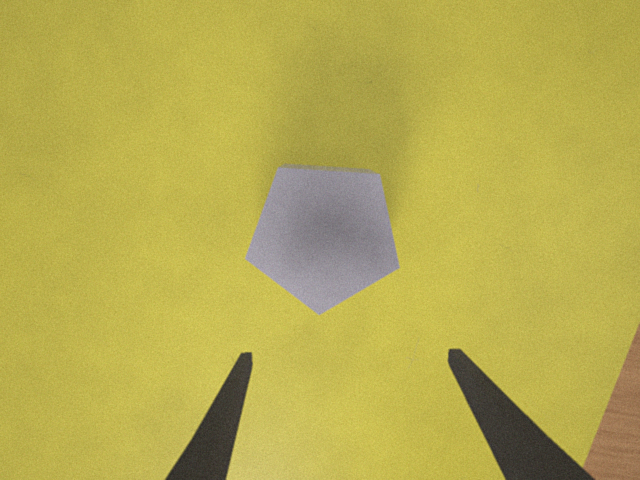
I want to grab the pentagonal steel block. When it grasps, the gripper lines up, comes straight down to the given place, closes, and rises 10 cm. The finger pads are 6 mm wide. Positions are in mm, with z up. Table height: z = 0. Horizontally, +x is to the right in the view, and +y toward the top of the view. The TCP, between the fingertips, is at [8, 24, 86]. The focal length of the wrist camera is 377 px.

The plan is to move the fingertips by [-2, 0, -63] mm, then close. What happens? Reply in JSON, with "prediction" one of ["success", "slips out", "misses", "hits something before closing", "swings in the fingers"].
{"prediction": "slips out"}

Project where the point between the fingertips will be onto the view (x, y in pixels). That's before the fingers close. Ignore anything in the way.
[335, 287]

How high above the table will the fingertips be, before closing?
23 mm

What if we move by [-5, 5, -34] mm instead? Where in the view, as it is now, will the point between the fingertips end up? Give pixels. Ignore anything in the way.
[332, 302]

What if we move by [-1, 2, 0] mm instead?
[347, 350]
